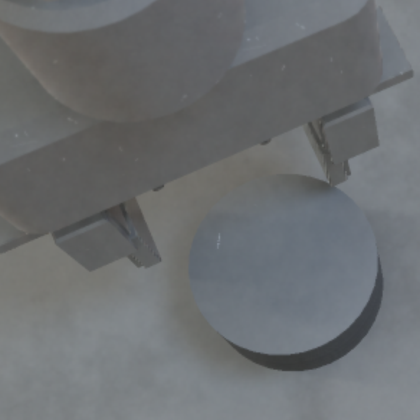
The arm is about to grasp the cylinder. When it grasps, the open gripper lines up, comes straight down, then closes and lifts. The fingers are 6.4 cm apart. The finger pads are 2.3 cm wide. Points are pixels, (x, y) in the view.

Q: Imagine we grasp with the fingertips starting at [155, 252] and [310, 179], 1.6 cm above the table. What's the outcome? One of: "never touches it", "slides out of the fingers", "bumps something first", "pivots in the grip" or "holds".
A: bumps something first
